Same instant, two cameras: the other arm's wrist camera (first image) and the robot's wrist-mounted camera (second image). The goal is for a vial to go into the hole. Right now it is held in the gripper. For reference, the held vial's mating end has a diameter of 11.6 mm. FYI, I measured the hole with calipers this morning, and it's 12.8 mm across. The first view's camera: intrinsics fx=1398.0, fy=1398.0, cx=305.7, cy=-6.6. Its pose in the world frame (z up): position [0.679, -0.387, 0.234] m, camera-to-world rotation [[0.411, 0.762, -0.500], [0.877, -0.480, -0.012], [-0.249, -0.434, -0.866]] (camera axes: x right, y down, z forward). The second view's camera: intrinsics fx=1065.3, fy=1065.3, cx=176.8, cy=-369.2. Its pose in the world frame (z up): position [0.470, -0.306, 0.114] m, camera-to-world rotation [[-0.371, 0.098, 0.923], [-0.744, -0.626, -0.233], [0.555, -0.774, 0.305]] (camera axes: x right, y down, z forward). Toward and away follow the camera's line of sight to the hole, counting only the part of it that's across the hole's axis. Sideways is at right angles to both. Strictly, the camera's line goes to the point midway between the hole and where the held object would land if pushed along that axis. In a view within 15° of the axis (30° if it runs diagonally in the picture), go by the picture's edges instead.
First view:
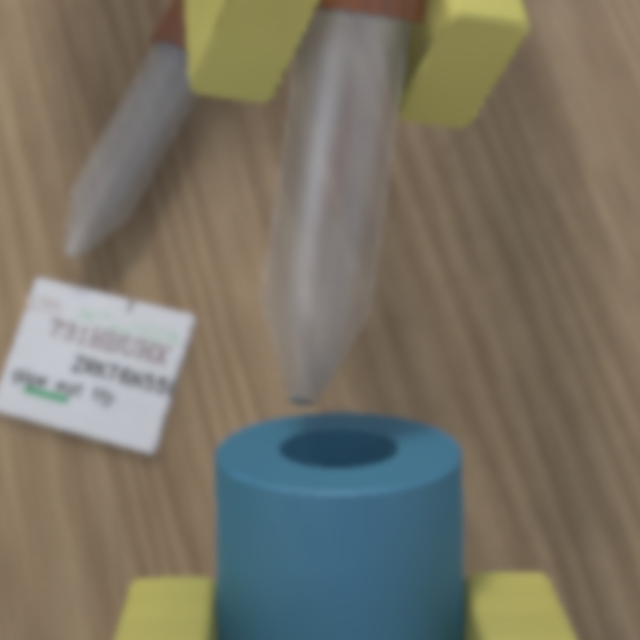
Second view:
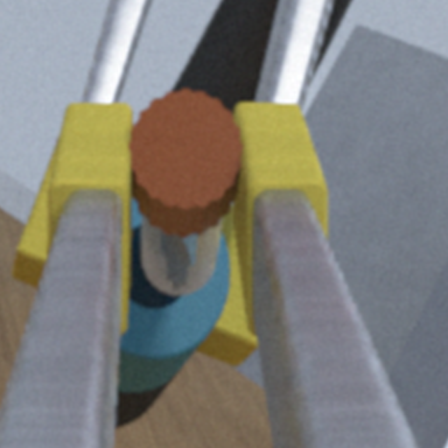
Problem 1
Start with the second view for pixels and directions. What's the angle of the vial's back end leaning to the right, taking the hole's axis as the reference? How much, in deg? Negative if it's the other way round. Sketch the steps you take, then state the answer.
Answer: Tip at x=177, y=273
50 mm back along its center line: x=185, y=153
If it were straight, that would be at x=247, y=158
The difference has a component of 56.6 px to the left
At about 8.17 px/mm, that's 56.6 / 8.17 = 6.9 mm
Its back end leans asin(6.9 / 50) = 8° that way, so its tip points to the right
=> -8
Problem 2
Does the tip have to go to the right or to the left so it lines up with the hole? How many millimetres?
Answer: left, 4.0 mm
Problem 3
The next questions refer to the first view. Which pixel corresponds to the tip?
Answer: x=301, y=402
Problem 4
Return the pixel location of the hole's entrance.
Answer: x=338, y=447
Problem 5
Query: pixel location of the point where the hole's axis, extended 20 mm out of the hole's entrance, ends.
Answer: x=335, y=258
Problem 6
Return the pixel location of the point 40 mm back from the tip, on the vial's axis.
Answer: x=354, y=30
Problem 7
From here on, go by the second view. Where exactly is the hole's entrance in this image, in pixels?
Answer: x=153, y=264
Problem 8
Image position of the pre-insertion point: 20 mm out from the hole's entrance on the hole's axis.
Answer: x=174, y=225
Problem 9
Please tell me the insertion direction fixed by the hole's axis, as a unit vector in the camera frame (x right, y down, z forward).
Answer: [-0.18, 0.71, 0.69]
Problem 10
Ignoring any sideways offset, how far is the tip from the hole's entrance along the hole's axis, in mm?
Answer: 4.5 mm
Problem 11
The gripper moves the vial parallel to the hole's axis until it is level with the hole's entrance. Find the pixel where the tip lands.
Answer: x=172, y=281
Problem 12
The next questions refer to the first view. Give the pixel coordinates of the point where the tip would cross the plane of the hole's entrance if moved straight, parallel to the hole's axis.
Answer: x=302, y=444
